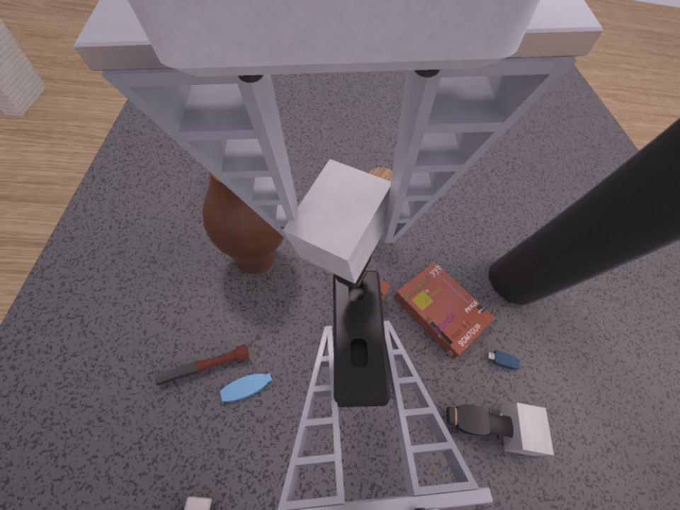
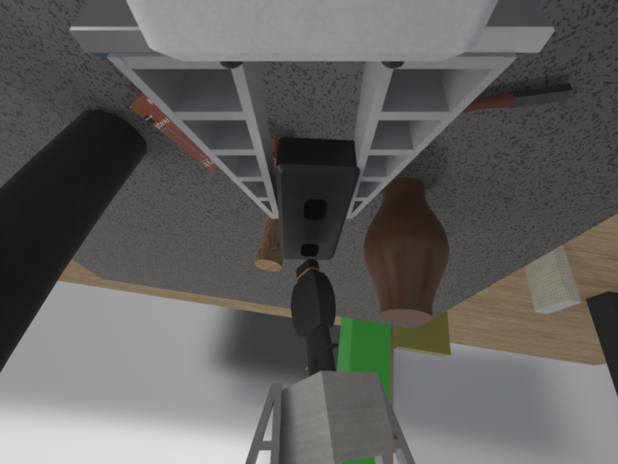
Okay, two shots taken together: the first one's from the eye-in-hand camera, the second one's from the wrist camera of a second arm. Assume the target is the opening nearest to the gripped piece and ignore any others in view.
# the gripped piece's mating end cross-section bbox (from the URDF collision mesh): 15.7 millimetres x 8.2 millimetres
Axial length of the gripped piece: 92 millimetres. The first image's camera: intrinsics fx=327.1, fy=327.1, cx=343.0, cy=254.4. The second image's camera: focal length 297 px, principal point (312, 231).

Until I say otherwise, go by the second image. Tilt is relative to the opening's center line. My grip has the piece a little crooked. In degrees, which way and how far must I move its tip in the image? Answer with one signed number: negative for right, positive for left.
-7°
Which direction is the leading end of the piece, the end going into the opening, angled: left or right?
left
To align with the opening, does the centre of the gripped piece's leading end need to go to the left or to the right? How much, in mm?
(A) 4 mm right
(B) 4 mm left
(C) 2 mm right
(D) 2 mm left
C
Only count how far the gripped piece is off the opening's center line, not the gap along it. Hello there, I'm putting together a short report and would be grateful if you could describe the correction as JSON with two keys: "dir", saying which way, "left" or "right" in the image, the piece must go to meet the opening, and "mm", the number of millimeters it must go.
{"dir": "right", "mm": 2}
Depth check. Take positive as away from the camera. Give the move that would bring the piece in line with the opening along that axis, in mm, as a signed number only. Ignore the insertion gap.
-4
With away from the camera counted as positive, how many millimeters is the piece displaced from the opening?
4 mm
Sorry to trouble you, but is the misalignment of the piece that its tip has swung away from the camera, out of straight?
Yes
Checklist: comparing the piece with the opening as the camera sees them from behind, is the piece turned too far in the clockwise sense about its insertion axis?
Yes
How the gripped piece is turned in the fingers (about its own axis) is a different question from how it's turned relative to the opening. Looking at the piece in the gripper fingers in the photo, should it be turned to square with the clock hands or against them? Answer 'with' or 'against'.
against
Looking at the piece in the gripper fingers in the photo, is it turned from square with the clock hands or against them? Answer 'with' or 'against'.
with
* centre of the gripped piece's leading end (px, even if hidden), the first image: (357, 277)
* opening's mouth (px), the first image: (355, 289)
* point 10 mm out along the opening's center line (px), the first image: (356, 282)
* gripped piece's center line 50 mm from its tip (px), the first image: (349, 247)
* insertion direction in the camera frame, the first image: [0.02, 0.55, 0.84]
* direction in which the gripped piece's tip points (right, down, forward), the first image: [0.13, 0.39, 0.91]
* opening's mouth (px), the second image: (309, 250)
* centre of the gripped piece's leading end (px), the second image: (306, 265)
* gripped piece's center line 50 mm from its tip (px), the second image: (319, 354)
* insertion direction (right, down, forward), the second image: [0.00, -0.88, 0.48]
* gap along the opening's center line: 8 mm
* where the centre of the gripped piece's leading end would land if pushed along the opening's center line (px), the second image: (306, 253)
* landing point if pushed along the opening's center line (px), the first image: (357, 283)
